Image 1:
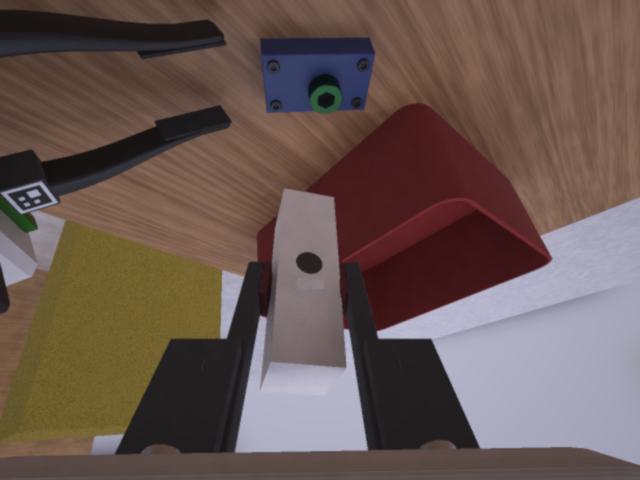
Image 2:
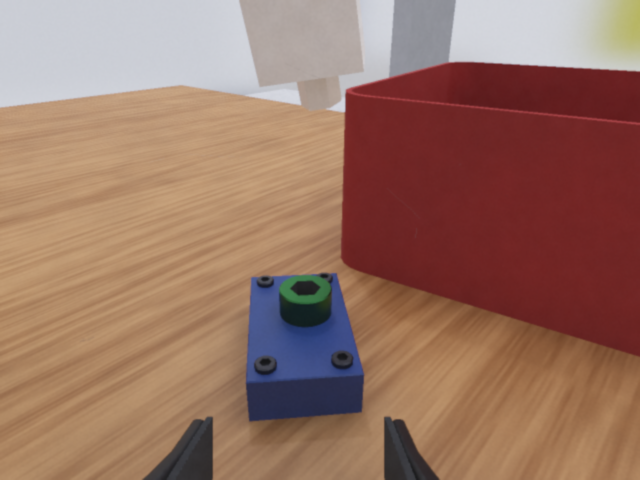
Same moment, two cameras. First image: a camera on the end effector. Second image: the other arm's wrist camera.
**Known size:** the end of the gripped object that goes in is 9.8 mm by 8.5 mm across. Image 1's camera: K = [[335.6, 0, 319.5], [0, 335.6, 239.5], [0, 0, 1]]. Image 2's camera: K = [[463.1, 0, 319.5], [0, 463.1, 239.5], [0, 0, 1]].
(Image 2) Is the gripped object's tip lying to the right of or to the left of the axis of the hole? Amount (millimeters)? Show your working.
Tip at (321, 103), hole at (305, 287)
Gap along the axis ≈ 62.5 mm
Pushed straight in, it lands at (320, 319)
Its miss has a component of 14.7 px to the right
Scale that way ≈ 3.19 px/mm
Offset = 14.7 / 3.19 = 4.6 mm
Answer: Right, 4.6 mm
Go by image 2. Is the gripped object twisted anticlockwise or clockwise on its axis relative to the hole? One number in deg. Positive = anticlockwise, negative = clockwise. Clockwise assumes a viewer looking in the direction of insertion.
-12
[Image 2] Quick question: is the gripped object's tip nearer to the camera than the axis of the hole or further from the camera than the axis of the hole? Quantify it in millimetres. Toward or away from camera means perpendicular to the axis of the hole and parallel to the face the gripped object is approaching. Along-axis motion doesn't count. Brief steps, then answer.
Image 2: tip at (321, 103), hole at (305, 287)
Image 1: tip at (303, 199), hole at (326, 100)
Let g be the gap along the axis, d the offset away from image 2's camera, and s the offset to the right in image 2
s ≈ 4.6 mm
In image 2 it looks 43.3 mm out along the axis: 0.85 g + 0.53 d - 0.01 s = 43.3
In image 1 it looks -18.3 mm across the axis (right is positive): 0.94 d - 0.33 s = -18.3
Solving: g = 62.1 mm, d = -17.9 mm
Answer: Nearer, 17.9 mm
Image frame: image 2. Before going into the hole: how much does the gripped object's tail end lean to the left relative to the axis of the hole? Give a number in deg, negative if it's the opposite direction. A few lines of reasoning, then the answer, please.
Tip at (321, 103)
10 mm back along its center line: (314, 60)
If it were straight, that would be at (321, 58)
The difference has a component of 7.6 px to the left
At about 4.42 px/mm, that's 7.6 / 4.42 = 1.7 mm
Its tail end leans asin(1.7 / 10) = 10° that way, so its tip points to the right
Answer: 10
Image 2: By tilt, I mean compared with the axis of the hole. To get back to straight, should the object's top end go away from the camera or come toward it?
Away
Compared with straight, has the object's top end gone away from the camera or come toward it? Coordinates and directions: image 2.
Toward
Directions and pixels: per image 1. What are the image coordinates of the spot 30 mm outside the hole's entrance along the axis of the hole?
(334, 140)
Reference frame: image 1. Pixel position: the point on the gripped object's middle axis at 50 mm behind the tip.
(301, 299)
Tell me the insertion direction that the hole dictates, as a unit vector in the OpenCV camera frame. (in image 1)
[-0.12, -0.85, 0.52]
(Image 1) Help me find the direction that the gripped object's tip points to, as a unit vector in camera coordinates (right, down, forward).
[-0.02, -0.74, 0.67]
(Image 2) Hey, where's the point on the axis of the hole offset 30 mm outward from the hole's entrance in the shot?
(304, 203)
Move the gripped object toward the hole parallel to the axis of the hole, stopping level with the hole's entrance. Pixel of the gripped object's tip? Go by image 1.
(291, 106)
